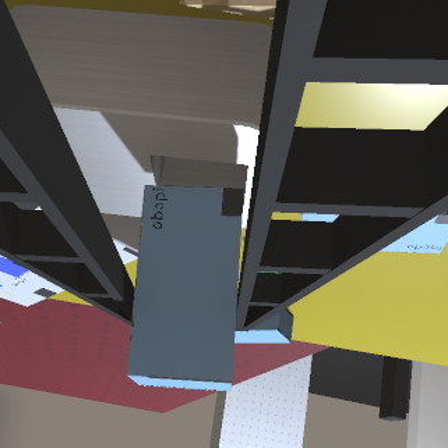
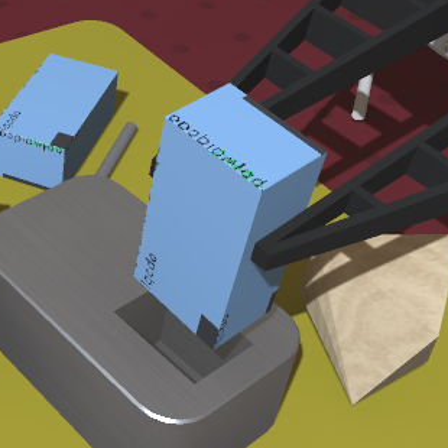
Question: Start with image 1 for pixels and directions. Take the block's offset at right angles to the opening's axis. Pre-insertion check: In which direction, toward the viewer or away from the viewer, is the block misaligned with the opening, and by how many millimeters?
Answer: Toward the viewer, 3.8 mm

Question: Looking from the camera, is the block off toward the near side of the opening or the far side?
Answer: Near side

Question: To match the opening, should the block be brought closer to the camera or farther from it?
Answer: Farther

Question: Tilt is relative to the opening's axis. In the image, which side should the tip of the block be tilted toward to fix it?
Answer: Right

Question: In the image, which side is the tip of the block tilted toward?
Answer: Left

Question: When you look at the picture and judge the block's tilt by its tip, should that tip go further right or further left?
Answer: The tip should go further right.

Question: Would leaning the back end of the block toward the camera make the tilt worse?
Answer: No

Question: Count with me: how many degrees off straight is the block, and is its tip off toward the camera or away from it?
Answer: 2 degrees, toward the camera.

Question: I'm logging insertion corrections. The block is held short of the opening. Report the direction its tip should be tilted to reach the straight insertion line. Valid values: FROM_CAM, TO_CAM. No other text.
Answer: FROM_CAM
